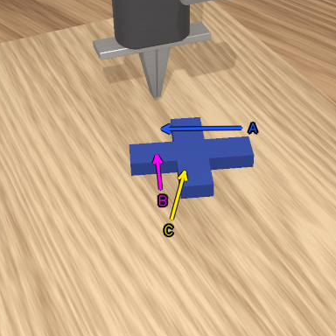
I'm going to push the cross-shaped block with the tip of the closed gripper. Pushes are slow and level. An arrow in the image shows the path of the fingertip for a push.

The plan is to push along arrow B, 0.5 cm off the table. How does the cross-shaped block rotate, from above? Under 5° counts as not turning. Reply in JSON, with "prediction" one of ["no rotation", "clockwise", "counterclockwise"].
{"prediction": "clockwise"}
